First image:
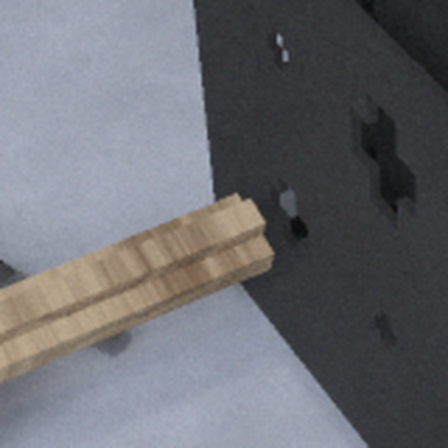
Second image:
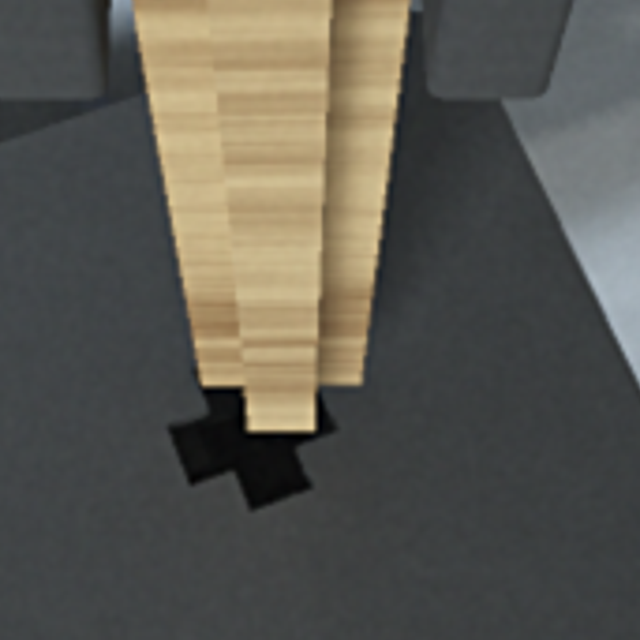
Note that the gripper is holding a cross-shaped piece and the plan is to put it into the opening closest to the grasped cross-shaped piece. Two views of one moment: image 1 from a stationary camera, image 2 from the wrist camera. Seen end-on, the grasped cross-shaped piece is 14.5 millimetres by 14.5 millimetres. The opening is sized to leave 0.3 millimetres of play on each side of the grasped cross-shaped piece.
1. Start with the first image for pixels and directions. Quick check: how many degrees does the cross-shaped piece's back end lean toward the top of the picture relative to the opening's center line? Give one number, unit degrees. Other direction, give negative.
-1.7

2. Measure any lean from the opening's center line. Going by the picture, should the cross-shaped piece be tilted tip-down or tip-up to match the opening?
tip-down

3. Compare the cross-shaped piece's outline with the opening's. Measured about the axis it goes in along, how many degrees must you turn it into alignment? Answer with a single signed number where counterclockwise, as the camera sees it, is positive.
+21.4 degrees

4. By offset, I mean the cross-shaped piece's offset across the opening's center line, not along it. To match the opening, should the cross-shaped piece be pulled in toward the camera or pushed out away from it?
Pulled in

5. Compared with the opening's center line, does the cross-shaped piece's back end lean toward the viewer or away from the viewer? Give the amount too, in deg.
Toward, 1.7 deg

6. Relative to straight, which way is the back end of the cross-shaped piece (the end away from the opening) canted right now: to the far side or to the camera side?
Camera side
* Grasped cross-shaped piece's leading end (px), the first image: (253, 231)
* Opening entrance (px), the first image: (288, 216)
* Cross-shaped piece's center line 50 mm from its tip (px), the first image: (15, 330)
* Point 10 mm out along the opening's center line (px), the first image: (241, 234)
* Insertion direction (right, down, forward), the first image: [0.88, -0.38, 0.28]
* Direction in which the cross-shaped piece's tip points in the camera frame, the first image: [0.86, -0.41, 0.30]
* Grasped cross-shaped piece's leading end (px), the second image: (280, 354)
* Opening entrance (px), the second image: (252, 427)
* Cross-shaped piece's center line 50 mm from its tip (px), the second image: (274, 102)
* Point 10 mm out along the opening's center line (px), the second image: (254, 395)
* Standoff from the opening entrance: 6 mm
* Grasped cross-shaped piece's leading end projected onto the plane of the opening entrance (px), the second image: (279, 373)
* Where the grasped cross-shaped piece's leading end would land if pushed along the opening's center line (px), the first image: (279, 221)
